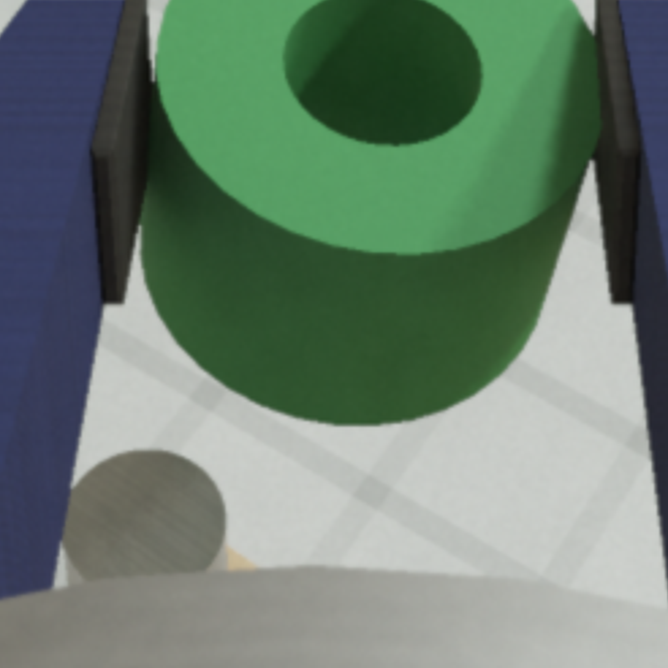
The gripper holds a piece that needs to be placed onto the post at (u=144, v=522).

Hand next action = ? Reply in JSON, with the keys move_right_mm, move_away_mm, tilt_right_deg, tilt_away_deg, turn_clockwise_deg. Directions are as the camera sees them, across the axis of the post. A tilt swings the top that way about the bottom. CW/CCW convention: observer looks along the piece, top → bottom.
{"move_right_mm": -15.6, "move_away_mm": -10.0, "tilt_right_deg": -5, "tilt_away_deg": 0, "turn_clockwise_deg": 0}

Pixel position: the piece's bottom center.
(345, 247)

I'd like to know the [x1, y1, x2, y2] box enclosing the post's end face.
[61, 448, 226, 598]

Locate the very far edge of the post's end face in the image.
(145, 448)

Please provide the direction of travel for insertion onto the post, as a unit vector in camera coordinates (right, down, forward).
[-0.05, 0.66, 0.75]

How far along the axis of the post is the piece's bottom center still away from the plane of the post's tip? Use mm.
22.9 mm

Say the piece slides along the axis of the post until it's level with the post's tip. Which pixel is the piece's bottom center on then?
(337, 406)
